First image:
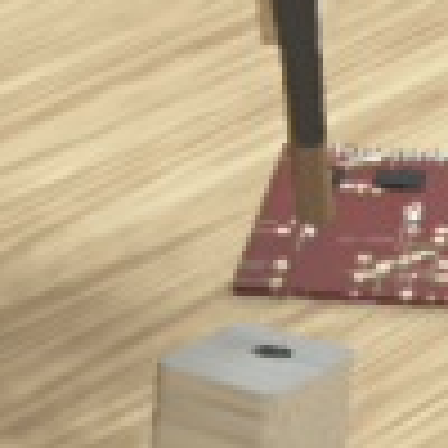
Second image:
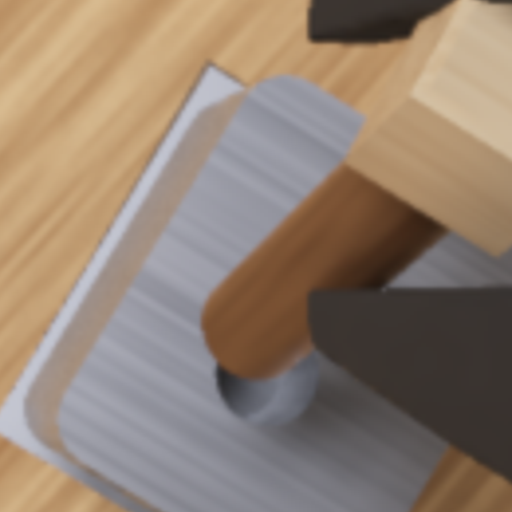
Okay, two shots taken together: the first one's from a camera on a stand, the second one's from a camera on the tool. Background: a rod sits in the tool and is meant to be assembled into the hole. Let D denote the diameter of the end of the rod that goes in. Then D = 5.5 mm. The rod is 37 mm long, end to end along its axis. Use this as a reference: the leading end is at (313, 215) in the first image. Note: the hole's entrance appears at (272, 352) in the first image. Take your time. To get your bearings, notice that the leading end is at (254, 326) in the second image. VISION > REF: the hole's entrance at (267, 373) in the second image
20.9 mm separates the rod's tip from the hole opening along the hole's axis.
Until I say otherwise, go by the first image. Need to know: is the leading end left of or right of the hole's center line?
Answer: Right
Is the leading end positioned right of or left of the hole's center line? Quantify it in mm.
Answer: 4 mm right
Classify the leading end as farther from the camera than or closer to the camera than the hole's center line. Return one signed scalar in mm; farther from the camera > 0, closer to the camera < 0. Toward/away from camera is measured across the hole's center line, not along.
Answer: -2
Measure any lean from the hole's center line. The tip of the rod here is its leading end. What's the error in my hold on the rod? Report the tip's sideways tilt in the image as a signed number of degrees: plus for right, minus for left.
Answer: 8°
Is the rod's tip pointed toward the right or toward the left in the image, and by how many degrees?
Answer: Toward the right, 8°
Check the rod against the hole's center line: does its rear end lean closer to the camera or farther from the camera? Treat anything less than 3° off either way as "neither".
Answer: Closer
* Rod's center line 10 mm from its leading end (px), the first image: (308, 152)
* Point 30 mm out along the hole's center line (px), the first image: (290, 143)
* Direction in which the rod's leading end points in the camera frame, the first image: [0.10, 0.87, 0.48]
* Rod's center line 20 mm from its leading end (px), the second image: (391, 200)
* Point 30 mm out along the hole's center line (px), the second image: (366, 384)
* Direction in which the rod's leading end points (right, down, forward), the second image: [-0.29, 0.28, 0.92]
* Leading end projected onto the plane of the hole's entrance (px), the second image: (197, 325)
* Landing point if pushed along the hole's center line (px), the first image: (301, 360)
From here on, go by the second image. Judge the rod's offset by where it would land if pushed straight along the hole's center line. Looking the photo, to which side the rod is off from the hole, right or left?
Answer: Left
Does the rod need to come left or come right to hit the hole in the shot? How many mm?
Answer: Right, 4 mm
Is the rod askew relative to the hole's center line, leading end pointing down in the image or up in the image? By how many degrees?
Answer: 16° down
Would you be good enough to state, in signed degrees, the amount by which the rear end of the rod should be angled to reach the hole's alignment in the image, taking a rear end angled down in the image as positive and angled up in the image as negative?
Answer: +16°
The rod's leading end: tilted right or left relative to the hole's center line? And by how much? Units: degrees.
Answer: 9° left
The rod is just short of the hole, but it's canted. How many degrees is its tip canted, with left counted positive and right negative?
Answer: +9°
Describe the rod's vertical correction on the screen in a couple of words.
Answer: Move it down
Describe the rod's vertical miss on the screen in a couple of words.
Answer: Too far up
